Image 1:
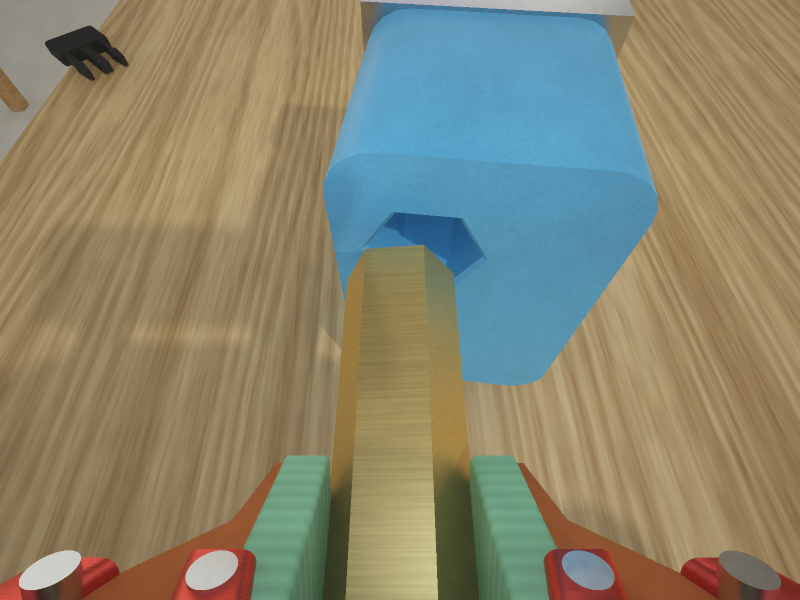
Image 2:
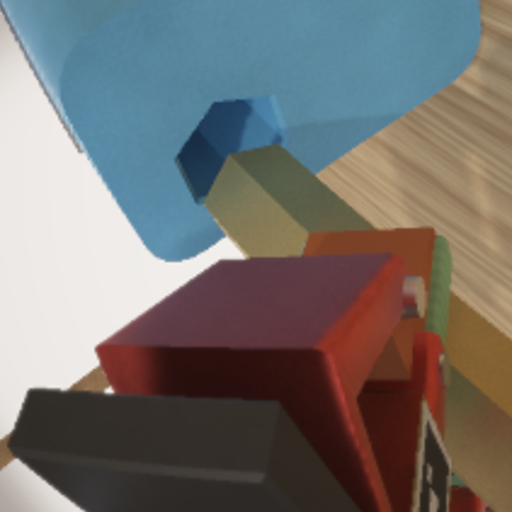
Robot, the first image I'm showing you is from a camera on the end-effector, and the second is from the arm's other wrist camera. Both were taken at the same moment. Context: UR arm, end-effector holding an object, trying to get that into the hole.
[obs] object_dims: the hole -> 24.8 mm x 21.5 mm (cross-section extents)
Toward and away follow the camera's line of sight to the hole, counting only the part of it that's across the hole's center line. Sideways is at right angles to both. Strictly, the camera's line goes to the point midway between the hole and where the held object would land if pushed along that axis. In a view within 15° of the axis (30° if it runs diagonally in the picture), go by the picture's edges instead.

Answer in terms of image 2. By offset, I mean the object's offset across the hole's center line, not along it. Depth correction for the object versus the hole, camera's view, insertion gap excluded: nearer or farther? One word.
nearer
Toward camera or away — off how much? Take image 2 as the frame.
3.7 mm away from the camera.
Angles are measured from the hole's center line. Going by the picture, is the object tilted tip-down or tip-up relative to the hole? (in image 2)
tip-down
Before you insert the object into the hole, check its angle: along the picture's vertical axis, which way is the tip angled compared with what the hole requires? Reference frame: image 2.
Down
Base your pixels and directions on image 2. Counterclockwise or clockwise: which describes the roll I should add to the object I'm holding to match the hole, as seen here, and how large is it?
Clockwise, 6°.
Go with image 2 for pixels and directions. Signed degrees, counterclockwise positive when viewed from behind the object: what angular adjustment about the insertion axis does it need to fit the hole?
-6
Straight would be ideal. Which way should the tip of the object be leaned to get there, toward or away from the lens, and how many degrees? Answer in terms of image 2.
Toward the lens, 7°
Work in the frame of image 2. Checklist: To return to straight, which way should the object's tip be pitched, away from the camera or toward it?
The tip should be pitched 7° toward the camera.
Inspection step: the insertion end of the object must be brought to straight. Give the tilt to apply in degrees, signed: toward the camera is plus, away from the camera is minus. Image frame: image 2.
7°
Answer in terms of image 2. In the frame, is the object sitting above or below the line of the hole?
Below
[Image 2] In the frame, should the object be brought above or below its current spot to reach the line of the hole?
Above
